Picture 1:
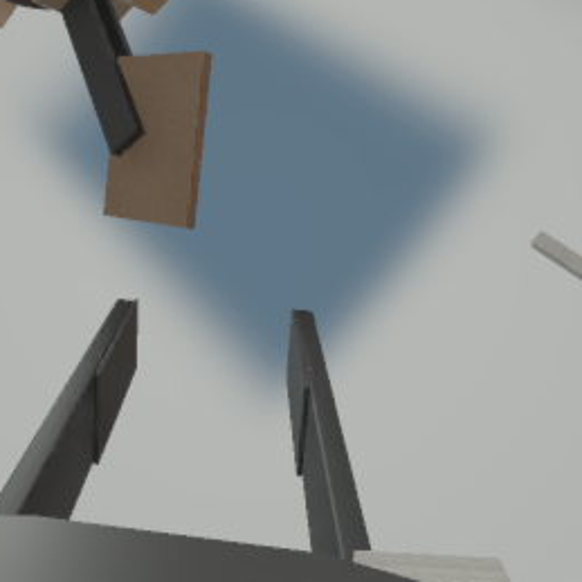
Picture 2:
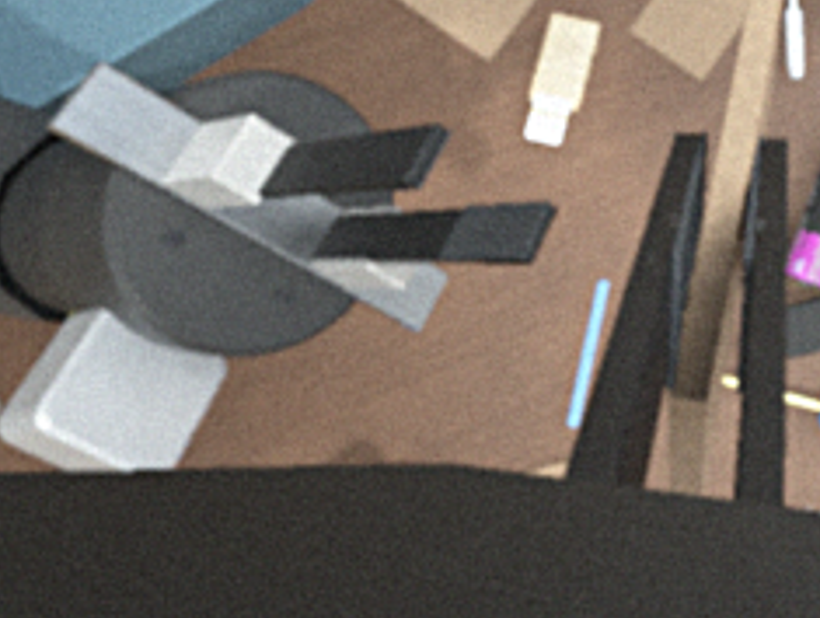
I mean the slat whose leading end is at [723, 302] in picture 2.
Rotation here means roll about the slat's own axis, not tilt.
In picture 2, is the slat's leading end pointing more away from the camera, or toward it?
Away
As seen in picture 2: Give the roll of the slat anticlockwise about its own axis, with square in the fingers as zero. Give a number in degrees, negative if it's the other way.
-5
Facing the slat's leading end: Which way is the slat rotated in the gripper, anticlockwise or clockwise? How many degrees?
Anticlockwise, 5°
